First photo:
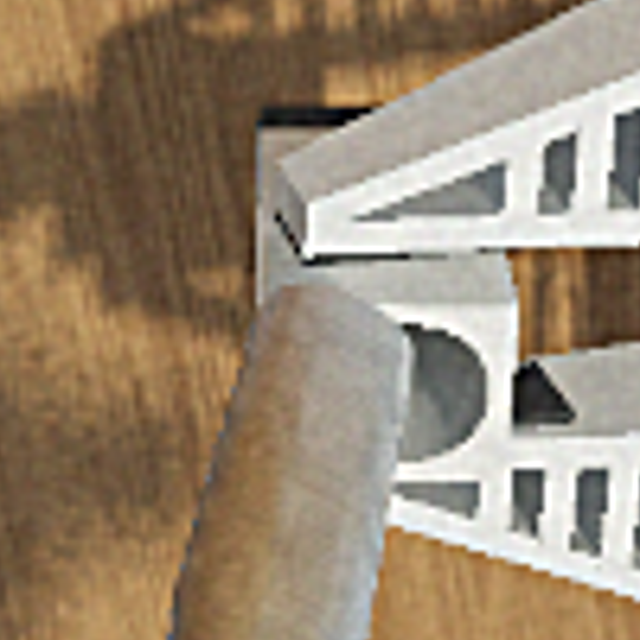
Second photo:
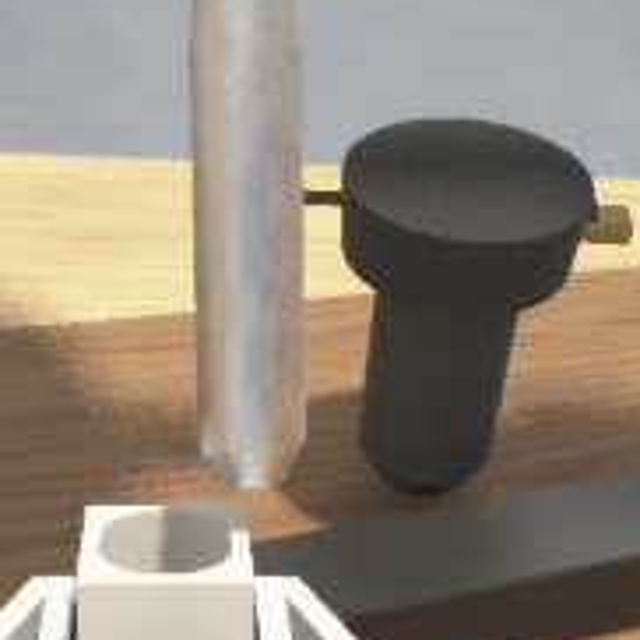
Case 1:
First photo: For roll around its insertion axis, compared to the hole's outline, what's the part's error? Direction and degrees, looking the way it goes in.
Clockwise 24°
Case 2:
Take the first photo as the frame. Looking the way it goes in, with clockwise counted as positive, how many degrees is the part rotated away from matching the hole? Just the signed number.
+24
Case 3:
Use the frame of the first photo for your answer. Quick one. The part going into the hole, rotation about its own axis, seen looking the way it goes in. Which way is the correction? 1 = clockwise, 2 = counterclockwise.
2
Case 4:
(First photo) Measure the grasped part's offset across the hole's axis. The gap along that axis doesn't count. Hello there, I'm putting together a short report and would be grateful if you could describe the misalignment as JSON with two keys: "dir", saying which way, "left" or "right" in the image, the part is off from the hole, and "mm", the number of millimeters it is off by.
{"dir": "left", "mm": 3}
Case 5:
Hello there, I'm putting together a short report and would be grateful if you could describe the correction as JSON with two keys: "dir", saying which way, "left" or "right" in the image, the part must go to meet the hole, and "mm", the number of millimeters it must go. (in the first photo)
{"dir": "right", "mm": 3}
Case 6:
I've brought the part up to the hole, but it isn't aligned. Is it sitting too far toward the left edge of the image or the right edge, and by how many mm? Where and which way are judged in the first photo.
The left edge, 3 mm
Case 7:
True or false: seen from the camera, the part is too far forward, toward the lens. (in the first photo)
True
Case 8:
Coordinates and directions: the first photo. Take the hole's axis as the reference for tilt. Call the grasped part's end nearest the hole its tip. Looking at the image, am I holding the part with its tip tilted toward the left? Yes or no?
No
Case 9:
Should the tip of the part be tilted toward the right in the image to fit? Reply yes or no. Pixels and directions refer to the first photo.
no
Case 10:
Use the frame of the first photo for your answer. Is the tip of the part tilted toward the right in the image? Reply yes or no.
yes
